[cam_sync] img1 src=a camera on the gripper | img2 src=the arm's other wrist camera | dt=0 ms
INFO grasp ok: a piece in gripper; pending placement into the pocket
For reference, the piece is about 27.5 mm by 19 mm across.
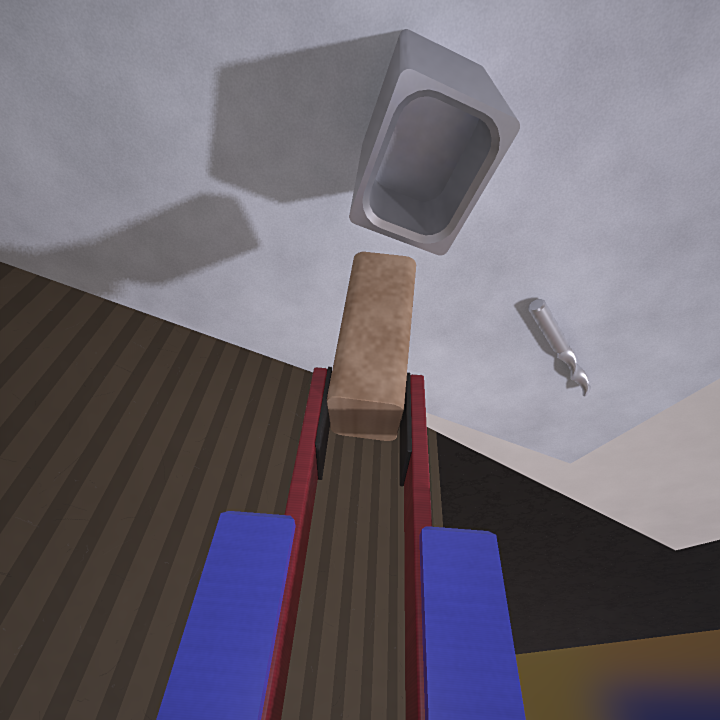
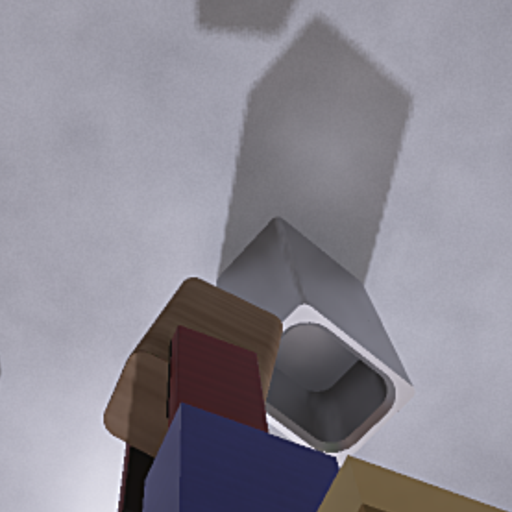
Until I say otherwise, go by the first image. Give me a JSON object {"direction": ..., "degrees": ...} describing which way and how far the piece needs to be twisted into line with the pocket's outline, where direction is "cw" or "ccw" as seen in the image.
{"direction": "cw", "degrees": 17.9}
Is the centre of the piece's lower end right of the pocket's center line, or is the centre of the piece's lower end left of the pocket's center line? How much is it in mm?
left, 13.3 mm
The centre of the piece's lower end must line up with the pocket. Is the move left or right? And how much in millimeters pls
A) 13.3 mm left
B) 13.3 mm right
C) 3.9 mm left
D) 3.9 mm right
B
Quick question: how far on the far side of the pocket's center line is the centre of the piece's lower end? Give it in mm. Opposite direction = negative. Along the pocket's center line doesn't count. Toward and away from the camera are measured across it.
+30.9
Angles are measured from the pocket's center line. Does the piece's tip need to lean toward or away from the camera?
It needs to lean away from the camera.
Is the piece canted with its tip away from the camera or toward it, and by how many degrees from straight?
Tip toward the camera, 14.1°
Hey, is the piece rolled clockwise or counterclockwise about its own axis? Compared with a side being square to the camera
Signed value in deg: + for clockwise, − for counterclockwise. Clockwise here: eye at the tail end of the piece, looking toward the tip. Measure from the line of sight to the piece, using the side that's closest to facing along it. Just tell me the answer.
-1.9
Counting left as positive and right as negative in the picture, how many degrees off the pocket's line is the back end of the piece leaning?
5.0°
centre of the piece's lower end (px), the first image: (382, 284)
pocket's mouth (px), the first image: (426, 176)
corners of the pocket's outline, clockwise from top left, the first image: (410, 88), (503, 131), (439, 244), (362, 214)
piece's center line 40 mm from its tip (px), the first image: (367, 396)
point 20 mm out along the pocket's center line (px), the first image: (430, 210)
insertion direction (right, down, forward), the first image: [0.06, -0.72, 0.69]
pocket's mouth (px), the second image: (319, 389)
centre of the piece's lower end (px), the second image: (221, 329)
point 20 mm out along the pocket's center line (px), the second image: (333, 438)
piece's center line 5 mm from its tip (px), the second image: (218, 336)
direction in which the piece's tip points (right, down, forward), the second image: [0.21, -0.11, 0.97]
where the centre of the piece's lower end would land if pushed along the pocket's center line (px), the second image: (220, 317)
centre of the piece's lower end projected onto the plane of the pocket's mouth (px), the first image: (383, 274)
